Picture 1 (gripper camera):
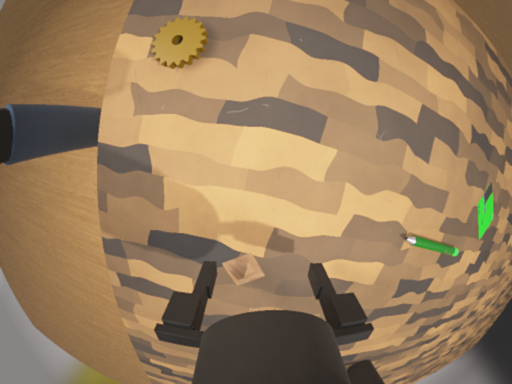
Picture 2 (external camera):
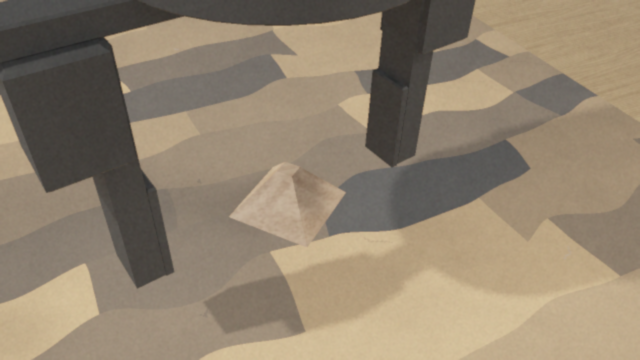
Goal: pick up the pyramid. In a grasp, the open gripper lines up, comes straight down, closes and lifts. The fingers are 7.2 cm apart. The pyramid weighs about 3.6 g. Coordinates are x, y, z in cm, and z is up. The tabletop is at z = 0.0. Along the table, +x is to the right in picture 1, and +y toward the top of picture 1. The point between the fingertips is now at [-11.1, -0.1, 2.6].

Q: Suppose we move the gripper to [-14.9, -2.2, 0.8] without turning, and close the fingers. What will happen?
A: It slips out of the fingers as they lift.

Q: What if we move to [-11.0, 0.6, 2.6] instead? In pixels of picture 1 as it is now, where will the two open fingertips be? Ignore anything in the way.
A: [216, 260] and [310, 261]

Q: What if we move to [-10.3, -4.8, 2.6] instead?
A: [230, 307] and [309, 307]

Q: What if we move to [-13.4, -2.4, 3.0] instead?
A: [191, 289] and [278, 294]

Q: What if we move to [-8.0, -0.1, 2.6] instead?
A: [256, 268] and [343, 266]

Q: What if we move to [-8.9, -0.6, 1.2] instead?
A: [245, 262] and [327, 262]
